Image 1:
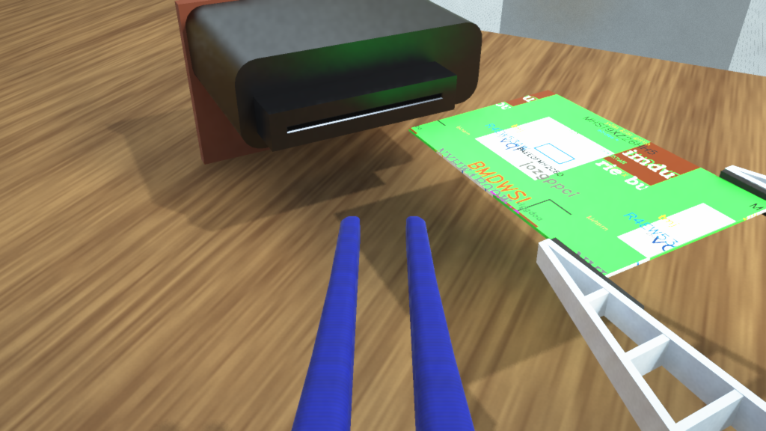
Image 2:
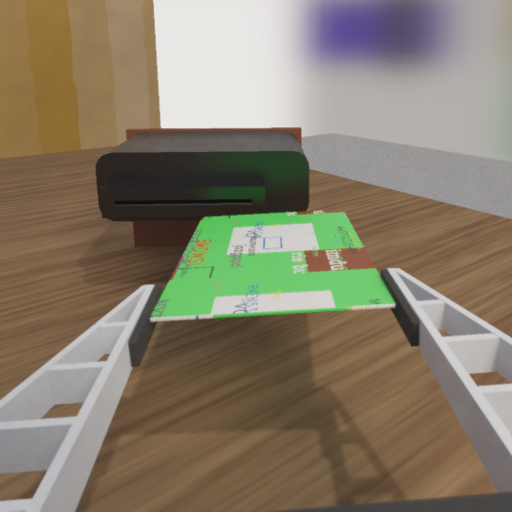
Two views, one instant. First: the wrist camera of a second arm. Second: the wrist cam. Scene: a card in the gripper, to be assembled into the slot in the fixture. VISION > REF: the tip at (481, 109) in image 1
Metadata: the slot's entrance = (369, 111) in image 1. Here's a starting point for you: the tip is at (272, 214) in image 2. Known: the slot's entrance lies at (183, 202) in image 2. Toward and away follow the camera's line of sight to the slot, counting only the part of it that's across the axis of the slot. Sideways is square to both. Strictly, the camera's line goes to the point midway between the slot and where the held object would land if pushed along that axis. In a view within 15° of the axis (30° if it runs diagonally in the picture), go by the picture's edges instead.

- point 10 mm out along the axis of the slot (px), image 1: (383, 124)
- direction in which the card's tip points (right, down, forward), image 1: [-0.45, -0.47, 0.76]
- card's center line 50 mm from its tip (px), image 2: (272, 258)
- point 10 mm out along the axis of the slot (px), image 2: (179, 209)
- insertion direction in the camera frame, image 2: [-0.04, -0.24, 0.97]
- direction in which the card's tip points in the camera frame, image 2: [-0.02, -0.20, 0.98]
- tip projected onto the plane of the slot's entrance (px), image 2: (272, 206)
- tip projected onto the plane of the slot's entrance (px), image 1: (462, 96)
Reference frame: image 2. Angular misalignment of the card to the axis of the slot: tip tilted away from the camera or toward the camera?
away
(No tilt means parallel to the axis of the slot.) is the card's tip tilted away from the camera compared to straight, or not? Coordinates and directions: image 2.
yes
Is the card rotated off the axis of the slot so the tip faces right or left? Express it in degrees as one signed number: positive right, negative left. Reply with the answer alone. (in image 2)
2
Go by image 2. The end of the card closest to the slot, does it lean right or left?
It leans right.
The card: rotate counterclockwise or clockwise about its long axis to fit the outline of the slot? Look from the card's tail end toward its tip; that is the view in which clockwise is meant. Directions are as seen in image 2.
clockwise
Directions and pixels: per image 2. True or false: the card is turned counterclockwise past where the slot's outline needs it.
True
